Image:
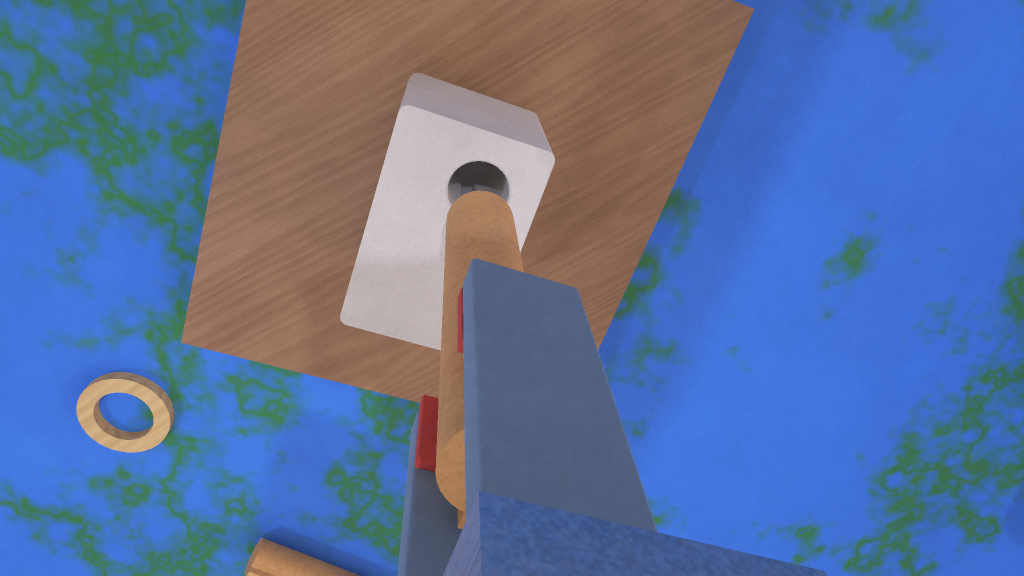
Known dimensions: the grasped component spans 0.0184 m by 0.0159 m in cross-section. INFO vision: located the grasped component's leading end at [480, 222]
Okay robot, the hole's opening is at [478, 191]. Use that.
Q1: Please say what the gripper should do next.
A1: It's lined up and straight, so guide it straight in.
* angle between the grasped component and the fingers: 0°
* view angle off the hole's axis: 18°
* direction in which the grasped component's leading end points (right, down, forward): [-0.06, -0.44, 0.90]
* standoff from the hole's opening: 23.1 mm
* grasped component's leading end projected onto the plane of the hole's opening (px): [477, 191]
